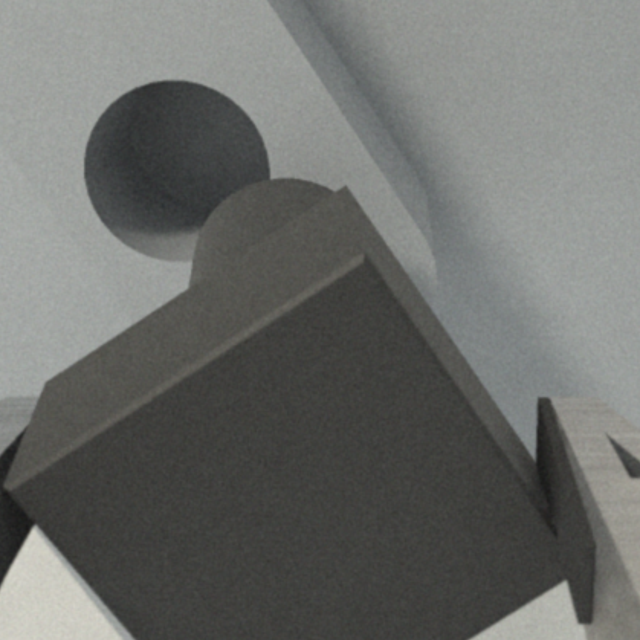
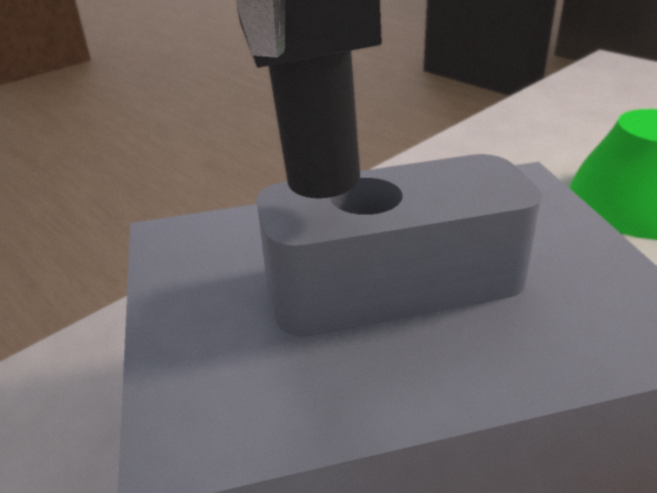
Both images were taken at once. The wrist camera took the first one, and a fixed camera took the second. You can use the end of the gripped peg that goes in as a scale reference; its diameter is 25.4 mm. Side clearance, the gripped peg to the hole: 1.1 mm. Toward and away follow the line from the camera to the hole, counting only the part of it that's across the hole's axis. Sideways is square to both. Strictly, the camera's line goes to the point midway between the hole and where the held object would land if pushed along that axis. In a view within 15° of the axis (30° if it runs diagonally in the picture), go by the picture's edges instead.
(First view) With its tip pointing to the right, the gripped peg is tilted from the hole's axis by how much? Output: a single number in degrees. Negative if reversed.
-6
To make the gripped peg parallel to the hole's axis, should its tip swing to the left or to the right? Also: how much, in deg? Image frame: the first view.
6 deg right
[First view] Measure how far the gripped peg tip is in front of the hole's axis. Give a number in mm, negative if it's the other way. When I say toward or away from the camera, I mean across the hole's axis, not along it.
-1.3
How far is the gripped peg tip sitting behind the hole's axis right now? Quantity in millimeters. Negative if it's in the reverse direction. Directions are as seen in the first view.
1.3
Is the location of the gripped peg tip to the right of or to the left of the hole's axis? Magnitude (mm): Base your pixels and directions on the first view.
19.7 mm right
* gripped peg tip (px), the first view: (285, 267)
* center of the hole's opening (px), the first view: (177, 172)
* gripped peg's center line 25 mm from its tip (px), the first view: (290, 331)
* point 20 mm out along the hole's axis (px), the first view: (152, 204)
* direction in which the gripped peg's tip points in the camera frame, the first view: [-0.10, -0.29, 0.95]
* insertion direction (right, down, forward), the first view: [0.00, -0.26, 0.96]
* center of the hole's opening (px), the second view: (366, 195)
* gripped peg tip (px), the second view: (323, 177)
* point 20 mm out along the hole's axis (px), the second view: (365, 146)
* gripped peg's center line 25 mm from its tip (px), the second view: (316, 111)
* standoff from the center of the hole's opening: 15.2 mm
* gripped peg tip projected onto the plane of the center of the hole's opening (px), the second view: (325, 214)
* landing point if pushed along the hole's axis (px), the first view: (293, 238)
